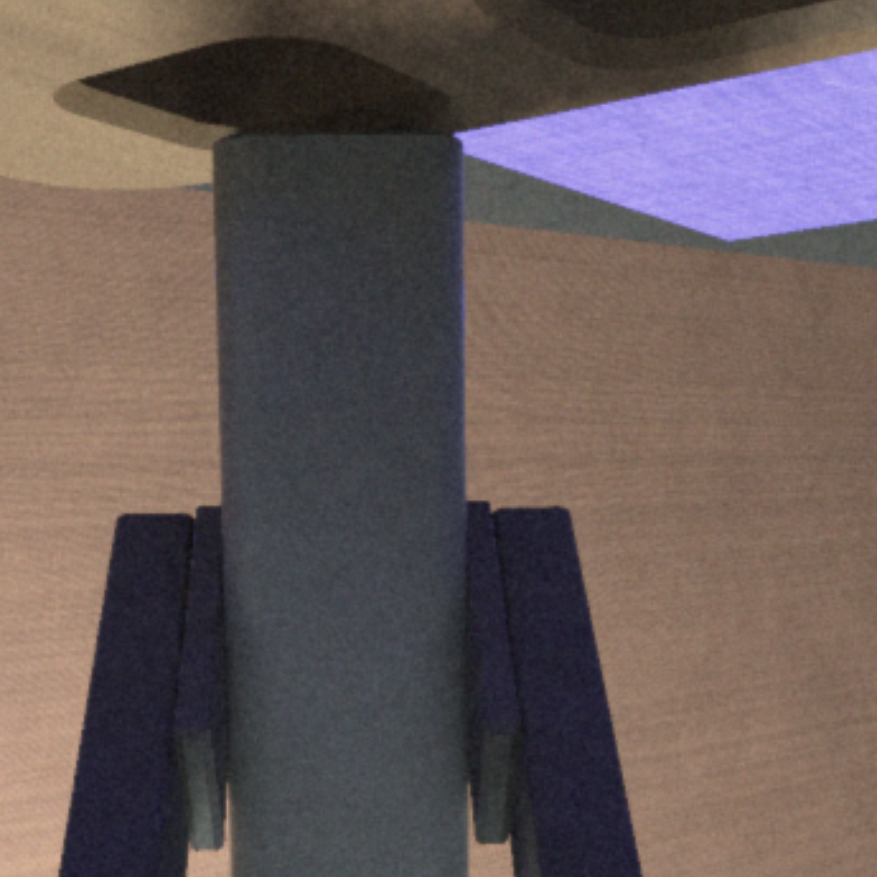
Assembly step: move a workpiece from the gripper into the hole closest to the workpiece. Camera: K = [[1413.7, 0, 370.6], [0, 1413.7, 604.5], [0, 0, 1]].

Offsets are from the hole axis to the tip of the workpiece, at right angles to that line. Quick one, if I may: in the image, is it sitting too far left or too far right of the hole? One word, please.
right
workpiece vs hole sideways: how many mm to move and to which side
5 mm, left
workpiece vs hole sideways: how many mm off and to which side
5 mm, right
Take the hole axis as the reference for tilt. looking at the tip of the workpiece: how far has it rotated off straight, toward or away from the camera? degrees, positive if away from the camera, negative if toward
-2°
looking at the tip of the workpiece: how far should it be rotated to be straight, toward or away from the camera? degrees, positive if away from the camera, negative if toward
+2°
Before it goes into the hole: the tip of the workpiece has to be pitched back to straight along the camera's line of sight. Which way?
Away from the lens
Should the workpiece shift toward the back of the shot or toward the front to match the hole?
Toward the front
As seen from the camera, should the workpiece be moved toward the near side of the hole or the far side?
near
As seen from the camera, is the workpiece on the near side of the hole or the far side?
far
